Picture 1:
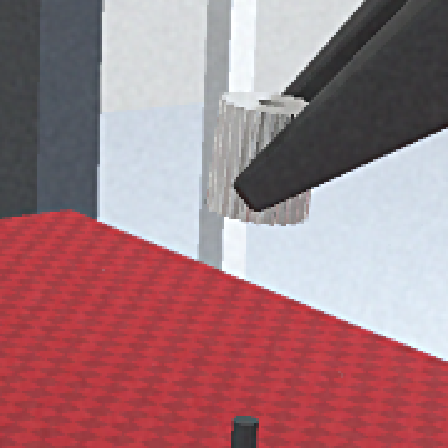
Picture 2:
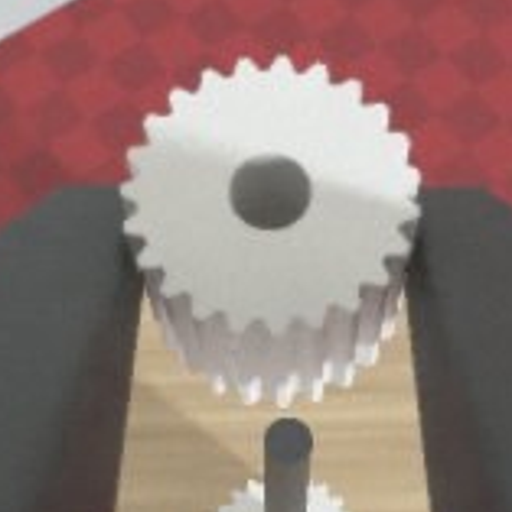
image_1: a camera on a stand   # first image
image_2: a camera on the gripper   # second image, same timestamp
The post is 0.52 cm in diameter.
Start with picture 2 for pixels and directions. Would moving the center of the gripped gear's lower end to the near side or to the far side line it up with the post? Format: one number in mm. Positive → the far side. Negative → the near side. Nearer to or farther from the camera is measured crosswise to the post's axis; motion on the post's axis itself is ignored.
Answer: 0

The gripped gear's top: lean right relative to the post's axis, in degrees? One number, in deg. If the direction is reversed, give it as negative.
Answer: -1.2

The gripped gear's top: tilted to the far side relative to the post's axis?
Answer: No

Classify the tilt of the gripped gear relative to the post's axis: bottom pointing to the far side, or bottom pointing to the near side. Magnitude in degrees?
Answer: Far side, 5.6°
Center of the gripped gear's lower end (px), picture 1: [256, 210]
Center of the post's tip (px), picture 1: [245, 419]
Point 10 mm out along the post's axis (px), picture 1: [247, 372]
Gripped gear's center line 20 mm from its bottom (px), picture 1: [271, 110]
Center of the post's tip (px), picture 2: [288, 440]
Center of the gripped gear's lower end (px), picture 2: [276, 285]
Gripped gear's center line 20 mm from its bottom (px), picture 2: [270, 198]
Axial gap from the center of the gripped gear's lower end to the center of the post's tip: 43 mm
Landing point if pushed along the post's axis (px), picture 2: [273, 443]
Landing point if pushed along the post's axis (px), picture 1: [247, 422]

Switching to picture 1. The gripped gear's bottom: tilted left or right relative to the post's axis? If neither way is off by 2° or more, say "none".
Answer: Left
